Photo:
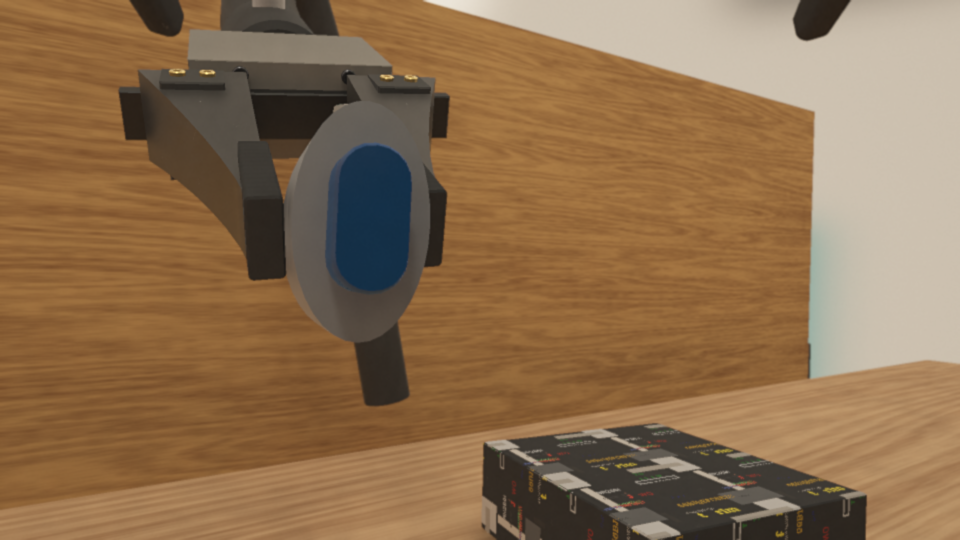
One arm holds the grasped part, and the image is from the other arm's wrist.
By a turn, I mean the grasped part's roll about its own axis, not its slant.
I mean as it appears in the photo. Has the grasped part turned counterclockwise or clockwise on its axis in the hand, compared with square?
Clockwise
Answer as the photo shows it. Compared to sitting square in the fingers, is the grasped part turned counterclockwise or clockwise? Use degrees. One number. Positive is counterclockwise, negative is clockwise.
-7
